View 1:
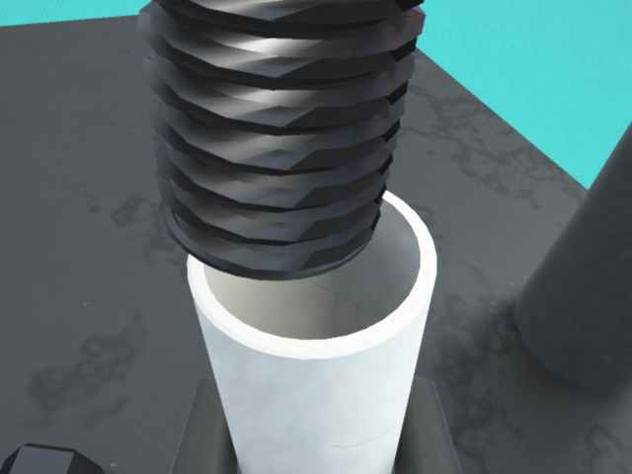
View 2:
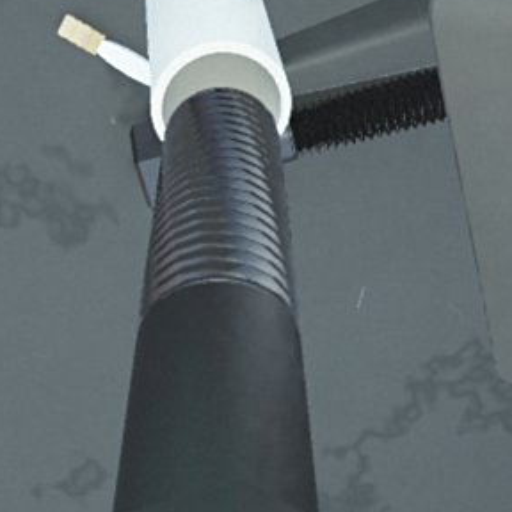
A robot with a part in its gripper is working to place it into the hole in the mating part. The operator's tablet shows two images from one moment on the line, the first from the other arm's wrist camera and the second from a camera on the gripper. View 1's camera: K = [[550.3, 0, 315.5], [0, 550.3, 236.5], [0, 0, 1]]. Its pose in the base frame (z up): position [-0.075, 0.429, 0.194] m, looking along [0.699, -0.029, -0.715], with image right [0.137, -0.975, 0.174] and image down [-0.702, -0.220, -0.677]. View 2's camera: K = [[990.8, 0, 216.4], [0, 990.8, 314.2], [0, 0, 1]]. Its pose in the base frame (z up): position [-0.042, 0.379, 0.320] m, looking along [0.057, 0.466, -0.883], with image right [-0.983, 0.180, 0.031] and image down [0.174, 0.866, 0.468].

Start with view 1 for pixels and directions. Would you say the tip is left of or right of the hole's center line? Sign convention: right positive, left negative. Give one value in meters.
-0.0035

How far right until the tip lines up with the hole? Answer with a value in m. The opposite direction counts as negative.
0.0035

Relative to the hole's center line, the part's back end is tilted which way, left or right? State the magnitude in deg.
right, 6 deg

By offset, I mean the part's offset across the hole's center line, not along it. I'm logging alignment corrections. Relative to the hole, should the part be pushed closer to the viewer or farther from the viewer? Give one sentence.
It should be pushed closer to the viewer.

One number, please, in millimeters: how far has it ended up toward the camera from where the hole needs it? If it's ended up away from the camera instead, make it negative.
-1.7 mm

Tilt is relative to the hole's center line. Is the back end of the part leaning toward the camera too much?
No

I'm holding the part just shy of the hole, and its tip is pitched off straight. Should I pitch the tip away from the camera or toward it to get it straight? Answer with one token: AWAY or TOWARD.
AWAY
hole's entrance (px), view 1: [311, 248]
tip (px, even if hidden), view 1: [272, 207]
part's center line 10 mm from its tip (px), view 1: [277, 110]
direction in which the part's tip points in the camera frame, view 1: [-0.10, 0.73, 0.67]
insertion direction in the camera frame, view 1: [0.01, 0.70, 0.72]
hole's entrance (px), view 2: [221, 109]
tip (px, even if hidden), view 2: [221, 140]
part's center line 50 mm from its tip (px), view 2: [219, 301]
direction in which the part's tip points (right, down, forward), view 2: [0.01, -0.55, 0.83]
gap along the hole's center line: 0.0040 m
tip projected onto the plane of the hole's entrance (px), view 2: [220, 129]
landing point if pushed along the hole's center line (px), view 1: [275, 238]

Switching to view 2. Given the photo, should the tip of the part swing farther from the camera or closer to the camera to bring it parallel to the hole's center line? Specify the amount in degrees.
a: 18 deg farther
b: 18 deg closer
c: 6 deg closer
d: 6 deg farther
c

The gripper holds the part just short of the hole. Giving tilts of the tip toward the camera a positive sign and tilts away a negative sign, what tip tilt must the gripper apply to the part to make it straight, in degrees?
+6°
